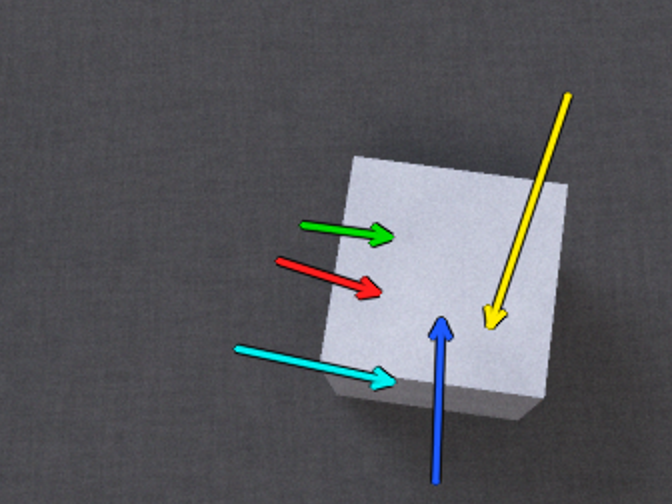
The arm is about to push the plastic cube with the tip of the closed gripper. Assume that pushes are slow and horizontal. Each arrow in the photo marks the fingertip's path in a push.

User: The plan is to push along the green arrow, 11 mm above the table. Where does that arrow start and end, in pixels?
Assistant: From (303, 225) to (389, 237)

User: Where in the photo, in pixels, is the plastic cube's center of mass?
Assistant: (442, 298)

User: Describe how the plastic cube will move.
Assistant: It slides, and turns clockwise by about 10° (seen from above).
